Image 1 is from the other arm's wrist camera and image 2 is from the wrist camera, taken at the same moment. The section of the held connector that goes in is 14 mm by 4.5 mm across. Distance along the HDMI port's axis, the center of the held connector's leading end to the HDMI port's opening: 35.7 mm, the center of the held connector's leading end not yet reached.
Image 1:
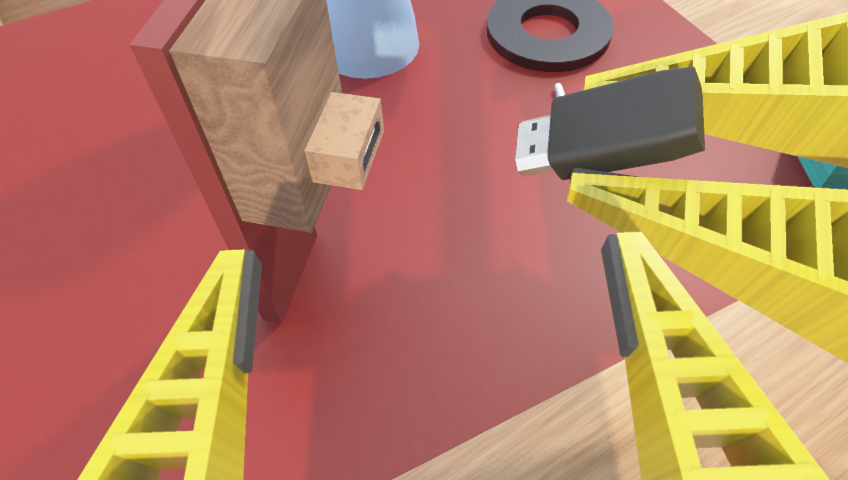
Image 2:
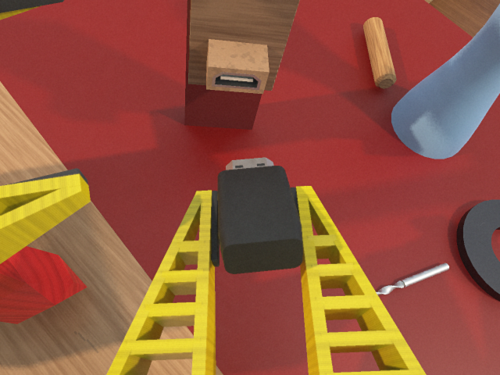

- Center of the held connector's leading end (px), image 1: (520, 146)
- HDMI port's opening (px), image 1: (371, 143)
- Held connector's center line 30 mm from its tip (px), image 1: (652, 118)
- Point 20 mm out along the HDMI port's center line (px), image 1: (452, 155)
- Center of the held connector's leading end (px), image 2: (249, 165)
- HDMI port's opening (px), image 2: (236, 80)
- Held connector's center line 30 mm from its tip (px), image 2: (259, 229)
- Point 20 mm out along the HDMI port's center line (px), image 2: (238, 128)
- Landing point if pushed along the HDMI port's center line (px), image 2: (245, 73)
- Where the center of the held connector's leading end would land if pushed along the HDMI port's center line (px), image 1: (372, 125)
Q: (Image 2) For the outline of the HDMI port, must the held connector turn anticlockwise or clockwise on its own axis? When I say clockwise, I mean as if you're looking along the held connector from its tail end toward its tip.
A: Clockwise
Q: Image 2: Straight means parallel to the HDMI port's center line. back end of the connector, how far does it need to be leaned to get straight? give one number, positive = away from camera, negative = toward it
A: +29.3°
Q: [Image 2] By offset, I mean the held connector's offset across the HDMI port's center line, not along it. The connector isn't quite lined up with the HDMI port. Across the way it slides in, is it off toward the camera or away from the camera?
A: toward
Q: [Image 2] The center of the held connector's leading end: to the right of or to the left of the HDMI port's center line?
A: Right
